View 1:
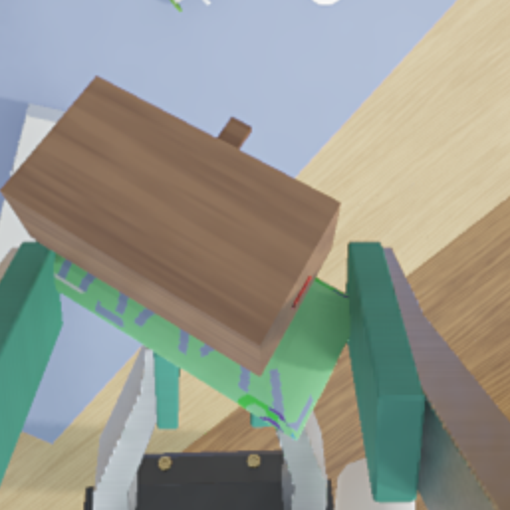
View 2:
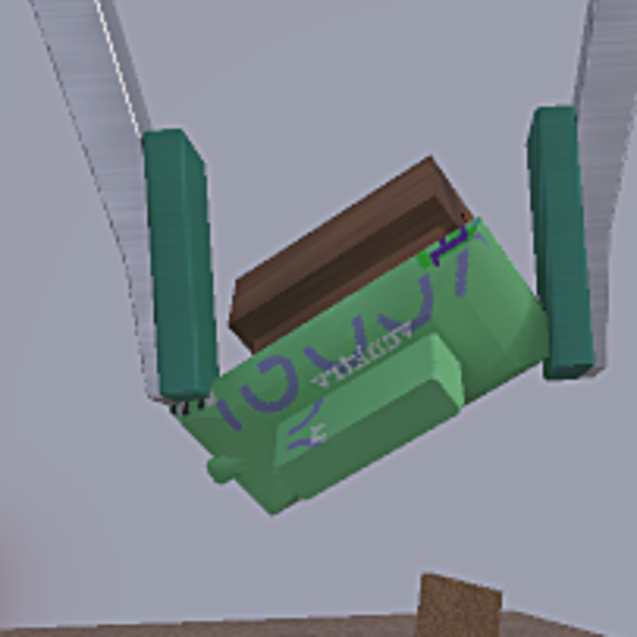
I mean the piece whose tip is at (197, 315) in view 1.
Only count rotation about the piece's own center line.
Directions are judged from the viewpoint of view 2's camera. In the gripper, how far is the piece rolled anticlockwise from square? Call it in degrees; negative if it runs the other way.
30.2
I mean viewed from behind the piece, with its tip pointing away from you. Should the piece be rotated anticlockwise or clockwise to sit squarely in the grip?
Anticlockwise
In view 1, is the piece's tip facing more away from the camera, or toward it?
Away
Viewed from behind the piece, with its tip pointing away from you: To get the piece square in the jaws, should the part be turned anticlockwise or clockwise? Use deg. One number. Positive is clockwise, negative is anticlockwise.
-30.2
